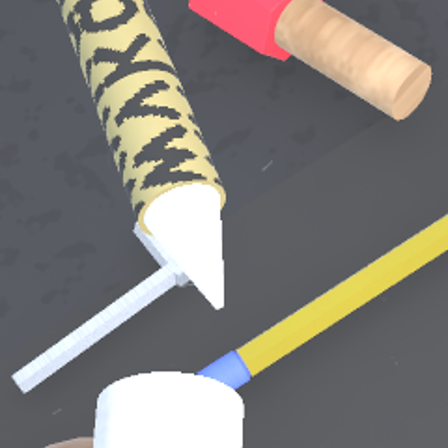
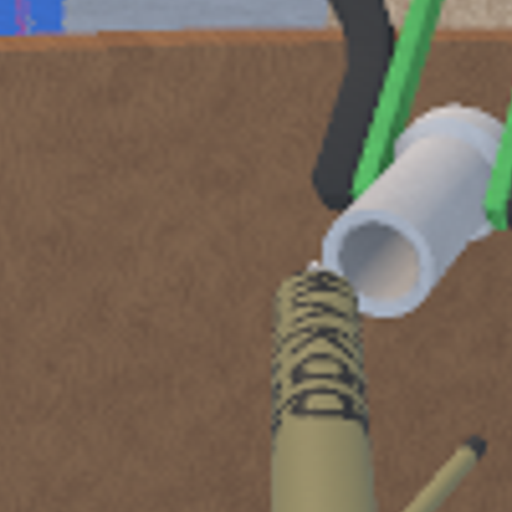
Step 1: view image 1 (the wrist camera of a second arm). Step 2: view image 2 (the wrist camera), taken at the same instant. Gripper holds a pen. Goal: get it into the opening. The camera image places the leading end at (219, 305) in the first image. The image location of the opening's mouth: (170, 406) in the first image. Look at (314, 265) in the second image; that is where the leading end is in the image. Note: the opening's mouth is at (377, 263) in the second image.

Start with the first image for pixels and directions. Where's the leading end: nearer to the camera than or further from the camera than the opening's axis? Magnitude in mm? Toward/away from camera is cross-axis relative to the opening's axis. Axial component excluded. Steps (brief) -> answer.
The first image: leading end at (219, 305), opening at (170, 406)
The second image: leading end at (314, 265), opening at (377, 263)
Let g be the gap along the axis, d the offset away from the first image's camera, and s the offset to the right in the first image
s ≈ 3.6 mm
In the first image it looks 8.3 mm out along the axis: 0.9 g - 0.44 d + 0.01 s = 8.3
In the second image it looks 4.1 mm out along the axis: 0.48 g + 0.64 d + 0.6 s = 4.1
Solving: g = 7.8 mm, d = -2.8 mm
So: Nearer, 2.8 mm
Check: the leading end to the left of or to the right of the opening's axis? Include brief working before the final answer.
Leading end at (219, 305), opening at (170, 406)
Gap along the axis ≈ 7.9 mm
Pushed straight in, it lands at (215, 391)
Its miss has a component of 43.9 px to the right
Scale that way ≈ 12.33 px/mm
Offset = 43.9 / 12.33 = 3.6 mm
So: Right
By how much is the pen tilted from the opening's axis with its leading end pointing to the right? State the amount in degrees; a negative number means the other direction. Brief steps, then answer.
Leading end at (219, 305)
30 mm back along its center line: (119, 46)
If it were straight, that would be at (231, 29)
The difference has a component of 111.3 px to the left
At about 10.55 px/mm, that's 111.3 / 10.55 = 10.5 mm
Its tail end leans asin(10.5 / 30) = 20° that way, so its leading end points to the right
So: +20
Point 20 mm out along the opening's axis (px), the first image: (183, 201)
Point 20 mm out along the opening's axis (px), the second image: (309, 341)
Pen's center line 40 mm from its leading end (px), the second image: (321, 454)
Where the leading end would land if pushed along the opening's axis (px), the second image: (340, 236)
